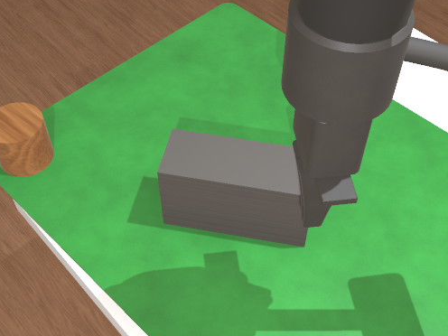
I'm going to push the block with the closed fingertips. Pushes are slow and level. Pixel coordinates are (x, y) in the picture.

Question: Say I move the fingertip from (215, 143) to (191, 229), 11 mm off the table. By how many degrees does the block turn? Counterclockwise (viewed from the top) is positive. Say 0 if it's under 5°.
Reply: 51
